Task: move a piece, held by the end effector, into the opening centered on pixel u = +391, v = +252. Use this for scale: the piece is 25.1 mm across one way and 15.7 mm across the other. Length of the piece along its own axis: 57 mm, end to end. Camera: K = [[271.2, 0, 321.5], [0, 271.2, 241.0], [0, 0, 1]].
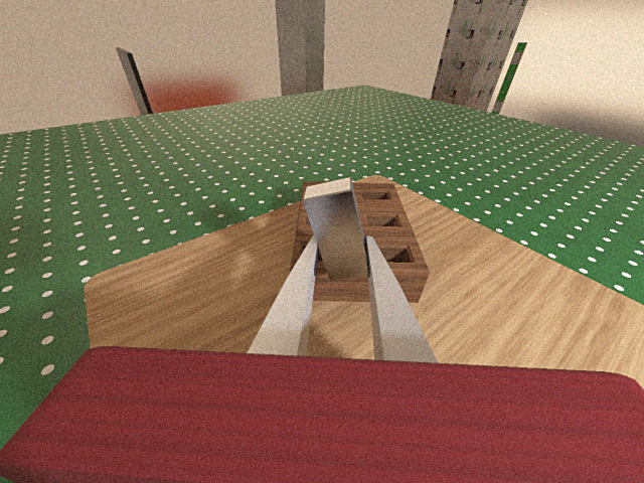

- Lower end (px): [349, 269]
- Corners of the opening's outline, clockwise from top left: [372, 245], [406, 245], [412, 260], [375, 260]
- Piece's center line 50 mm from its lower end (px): [330, 200]
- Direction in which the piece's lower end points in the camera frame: [0.26, 0.79, 0.55]
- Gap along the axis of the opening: 10.1 mm
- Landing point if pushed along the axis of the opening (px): [348, 280]
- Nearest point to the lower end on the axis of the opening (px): [394, 242]

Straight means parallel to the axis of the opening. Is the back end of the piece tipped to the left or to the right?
left

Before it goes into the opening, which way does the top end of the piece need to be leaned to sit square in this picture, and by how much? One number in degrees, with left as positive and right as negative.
-17°

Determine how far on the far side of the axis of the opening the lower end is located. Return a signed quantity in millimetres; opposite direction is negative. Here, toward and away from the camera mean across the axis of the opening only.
-36.1

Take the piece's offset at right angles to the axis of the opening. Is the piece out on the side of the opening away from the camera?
No

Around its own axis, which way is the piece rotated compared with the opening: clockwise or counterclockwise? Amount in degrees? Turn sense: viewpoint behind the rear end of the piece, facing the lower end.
Clockwise, 3 degrees

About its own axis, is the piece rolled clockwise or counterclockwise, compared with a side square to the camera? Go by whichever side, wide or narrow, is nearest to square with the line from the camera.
Clockwise
